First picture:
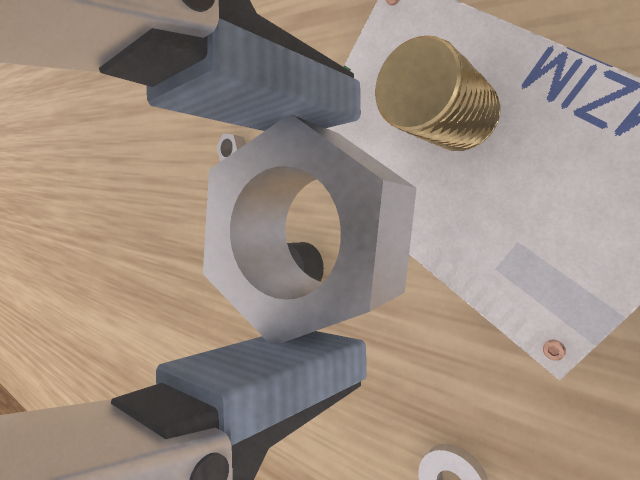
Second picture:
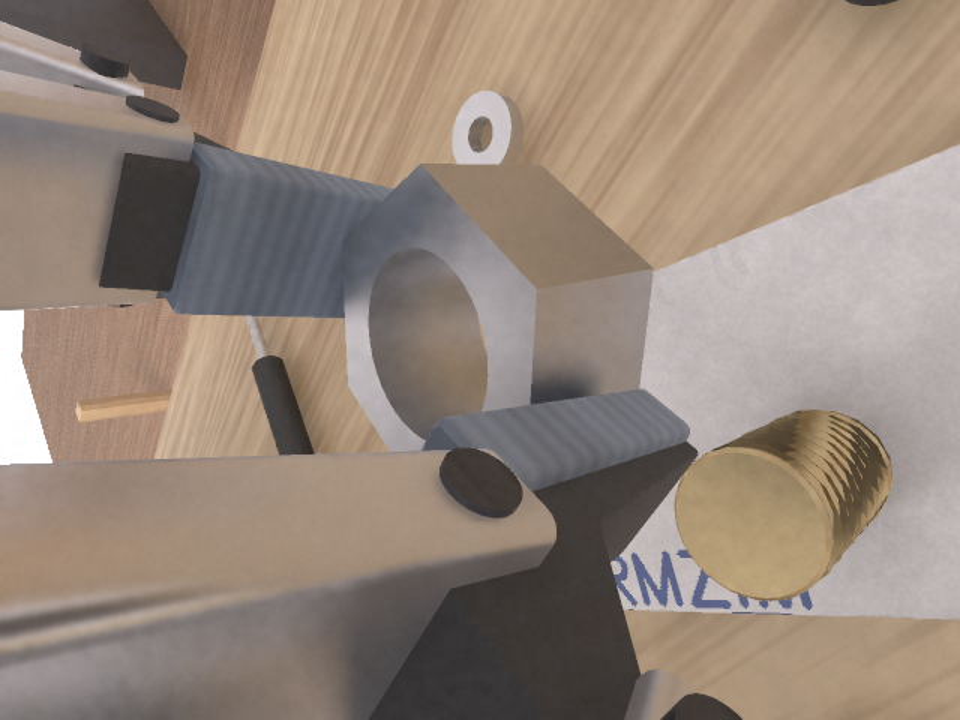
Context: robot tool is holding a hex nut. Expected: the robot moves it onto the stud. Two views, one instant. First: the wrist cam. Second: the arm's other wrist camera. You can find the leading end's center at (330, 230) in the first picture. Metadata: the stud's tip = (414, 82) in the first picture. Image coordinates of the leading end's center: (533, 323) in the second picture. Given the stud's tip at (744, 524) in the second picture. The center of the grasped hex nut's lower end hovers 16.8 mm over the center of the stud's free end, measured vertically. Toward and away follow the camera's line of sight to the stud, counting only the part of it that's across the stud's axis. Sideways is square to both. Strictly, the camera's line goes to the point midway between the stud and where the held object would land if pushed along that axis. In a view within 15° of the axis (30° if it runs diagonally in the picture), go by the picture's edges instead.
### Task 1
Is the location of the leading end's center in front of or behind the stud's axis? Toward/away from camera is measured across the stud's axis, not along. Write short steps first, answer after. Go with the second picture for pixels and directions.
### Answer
The second picture: leading end at (533, 323), stud at (744, 524)
The first picture: leading end at (330, 230), stud at (414, 82)
Let g be the gap along the axis, d the offset away from the second picture's camera, and s the offset downward in the second picture
s ≈ -31.2 mm
In the second picture it looks 3.6 mm out along the axis: 0.47 g + 0.81 d + 0.34 s = 3.6
In the first picture it looks -1.9 mm out along the axis: 0.5 g - 0.86 d + 0.11 s = -1.9
Solving: g = 16.6 mm, d = 7.9 mm
Final answer: behind

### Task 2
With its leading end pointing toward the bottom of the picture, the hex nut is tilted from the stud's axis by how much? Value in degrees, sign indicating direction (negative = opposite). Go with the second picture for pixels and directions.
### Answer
-4

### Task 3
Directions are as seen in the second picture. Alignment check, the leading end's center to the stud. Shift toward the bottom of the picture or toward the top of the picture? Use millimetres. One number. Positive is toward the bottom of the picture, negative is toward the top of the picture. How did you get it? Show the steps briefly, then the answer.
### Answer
Leading end at (533, 323), stud at (744, 524)
Gap along the axis ≈ 16.8 mm
Pushed straight on, it lands at (608, 317)
Its miss has a component of 238.4 px toward the top of the picture
Scale that way ≈ 7.63 px/mm
Offset = 238.4 / 7.63 = 31.2 mm
Final answer: 31.2

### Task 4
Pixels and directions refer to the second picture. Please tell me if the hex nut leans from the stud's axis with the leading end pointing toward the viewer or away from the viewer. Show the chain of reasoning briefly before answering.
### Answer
Leading end at (533, 323)
10 mm back along its center line: (471, 337)
If it were straight, that would be at (476, 327)
The difference has a component of 8.3 px away from the viewer
At about 6.64 px/mm, that's 8.3 / 6.64 = 1.3 mm
Its rear end leans asin(1.3 / 10) = 7° that way, so its leading end points toward the viewer
Final answer: toward
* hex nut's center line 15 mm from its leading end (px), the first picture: (287, 232)
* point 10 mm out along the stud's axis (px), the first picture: (392, 68)
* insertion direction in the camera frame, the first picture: [0.60, -0.04, 0.80]
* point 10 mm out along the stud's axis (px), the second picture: (710, 550)
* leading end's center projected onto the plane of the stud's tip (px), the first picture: (373, 229)
